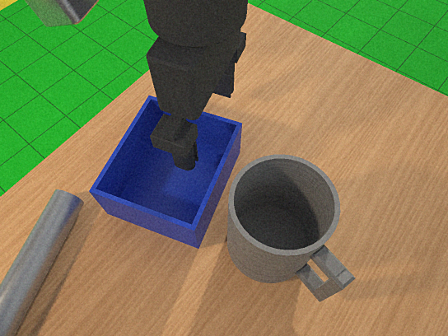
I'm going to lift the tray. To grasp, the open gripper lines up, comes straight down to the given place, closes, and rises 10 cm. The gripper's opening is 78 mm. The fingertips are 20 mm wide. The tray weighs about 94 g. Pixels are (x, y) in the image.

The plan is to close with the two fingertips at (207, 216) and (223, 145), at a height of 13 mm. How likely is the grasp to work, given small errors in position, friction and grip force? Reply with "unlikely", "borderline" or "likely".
unlikely
